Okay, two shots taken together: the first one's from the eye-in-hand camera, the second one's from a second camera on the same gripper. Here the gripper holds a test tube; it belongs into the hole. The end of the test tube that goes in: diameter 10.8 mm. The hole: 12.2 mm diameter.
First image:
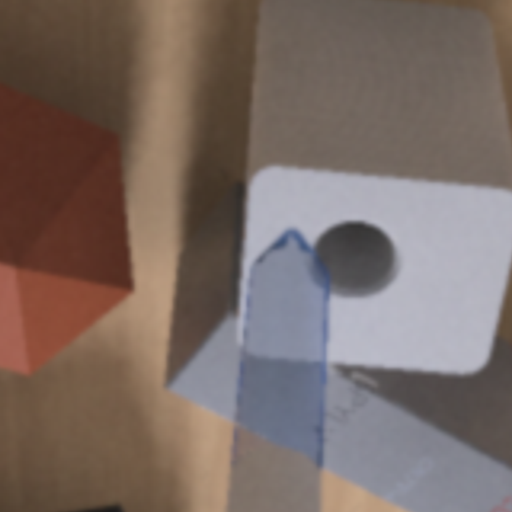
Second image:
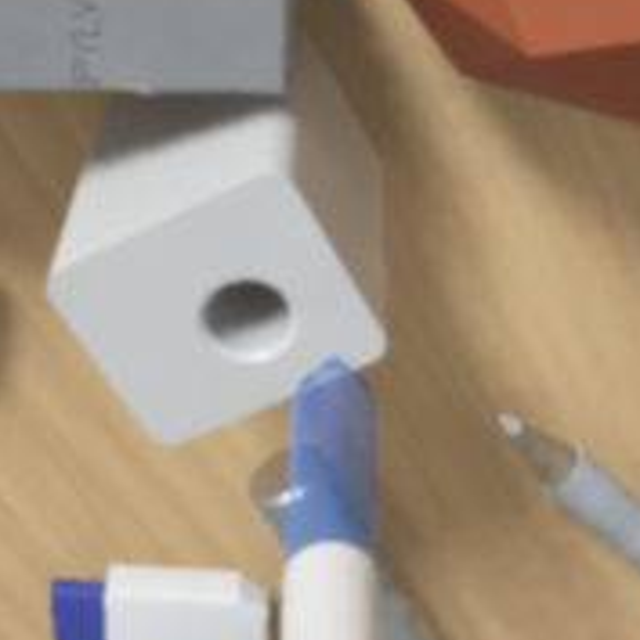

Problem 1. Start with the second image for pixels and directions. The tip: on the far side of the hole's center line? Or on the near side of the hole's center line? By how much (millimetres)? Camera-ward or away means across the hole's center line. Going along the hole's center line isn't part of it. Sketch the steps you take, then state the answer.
The second image: tip at [334, 364], hole at [248, 321]
The first image: tip at [292, 235], hole at [354, 259]
Let g be the gap along the axis, d the offset away from the second image's camera, and s the offset to the right in the second image
s ≈ 12.4 mm
In the second image it looks 4.8 mm out along the axis: 0.55 g + 0.83 d - 0.04 s = 4.8
In the first image it looks -3.4 mm out along the axis: 0.58 g - 0.62 d - 0.52 s = -3.4
Solving: g = 7.1 mm, d = 1.7 mm
So: Far side, 1.7 mm

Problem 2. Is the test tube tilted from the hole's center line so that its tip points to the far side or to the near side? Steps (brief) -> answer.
If it were straight, the test tube would be seen about 35° from end-on
It's seen about 32° from end-on
Its tail end leans 35 - 32 = 3° to the near side, so its tip points to the far side
So: Far side

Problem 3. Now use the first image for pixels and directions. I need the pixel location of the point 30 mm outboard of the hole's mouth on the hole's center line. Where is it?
[358, 394]

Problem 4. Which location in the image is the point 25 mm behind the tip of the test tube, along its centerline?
[284, 356]

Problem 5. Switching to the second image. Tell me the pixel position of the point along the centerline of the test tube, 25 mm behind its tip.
[333, 470]

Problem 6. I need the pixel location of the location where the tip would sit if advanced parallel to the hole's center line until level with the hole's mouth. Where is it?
[335, 336]

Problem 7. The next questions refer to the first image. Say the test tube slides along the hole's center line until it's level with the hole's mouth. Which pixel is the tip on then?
[292, 207]

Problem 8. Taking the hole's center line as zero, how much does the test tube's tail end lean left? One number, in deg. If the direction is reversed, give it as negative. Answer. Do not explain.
2
